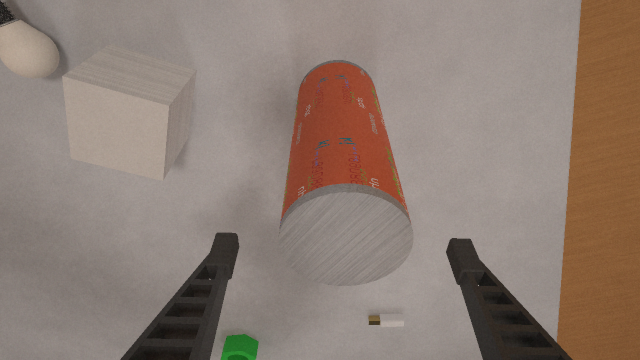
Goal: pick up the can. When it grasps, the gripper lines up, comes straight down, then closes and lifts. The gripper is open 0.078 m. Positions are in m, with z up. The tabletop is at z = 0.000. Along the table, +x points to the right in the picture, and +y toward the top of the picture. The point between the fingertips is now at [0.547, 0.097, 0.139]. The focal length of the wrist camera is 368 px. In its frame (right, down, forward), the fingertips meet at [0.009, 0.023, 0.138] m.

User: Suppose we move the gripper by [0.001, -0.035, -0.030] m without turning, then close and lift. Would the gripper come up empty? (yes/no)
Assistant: yes

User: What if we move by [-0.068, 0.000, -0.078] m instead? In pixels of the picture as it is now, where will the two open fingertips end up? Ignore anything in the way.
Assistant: [140, 133] and [283, 137]
